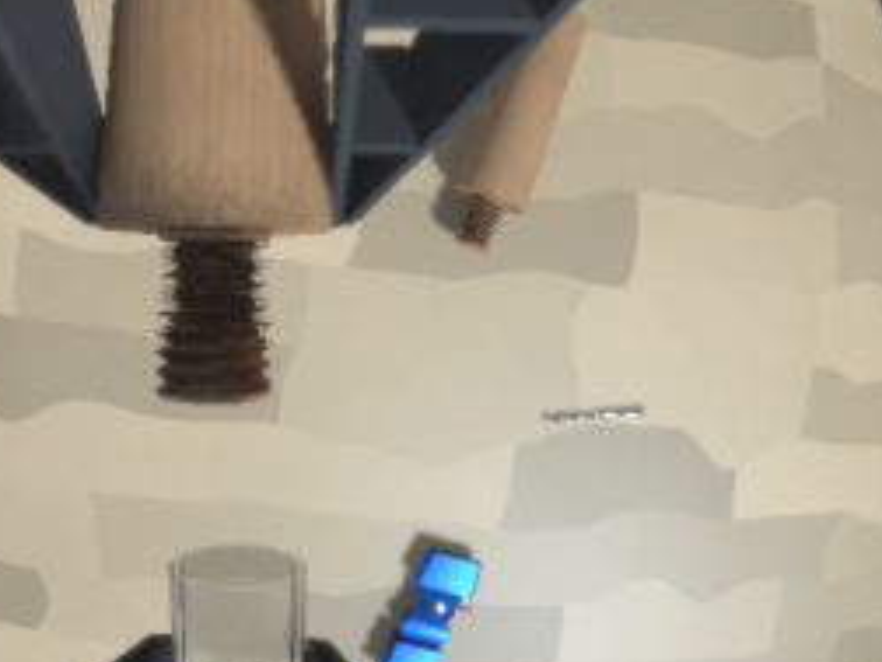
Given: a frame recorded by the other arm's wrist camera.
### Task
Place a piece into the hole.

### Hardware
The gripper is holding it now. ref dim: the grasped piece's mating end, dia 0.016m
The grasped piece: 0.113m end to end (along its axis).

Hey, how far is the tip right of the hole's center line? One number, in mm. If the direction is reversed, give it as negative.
-3.1

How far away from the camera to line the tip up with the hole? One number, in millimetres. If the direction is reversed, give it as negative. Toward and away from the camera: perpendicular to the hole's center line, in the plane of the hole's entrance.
4.7

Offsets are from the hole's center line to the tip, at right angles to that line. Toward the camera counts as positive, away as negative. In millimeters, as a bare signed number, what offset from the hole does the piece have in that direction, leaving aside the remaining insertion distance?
4.7

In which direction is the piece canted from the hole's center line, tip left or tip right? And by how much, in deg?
0°

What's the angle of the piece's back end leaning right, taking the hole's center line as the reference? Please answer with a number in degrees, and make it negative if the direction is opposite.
0
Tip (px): x=213, y=395
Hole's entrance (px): x=237, y=565
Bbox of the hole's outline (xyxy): [180, 547, 294, 587]
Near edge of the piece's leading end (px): x=212, y=404
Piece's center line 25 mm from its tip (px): x=215, y=208
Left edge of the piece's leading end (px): x=159, y=395
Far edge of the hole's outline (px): x=236, y=547
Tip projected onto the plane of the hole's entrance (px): x=215, y=577
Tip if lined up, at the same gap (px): x=236, y=390
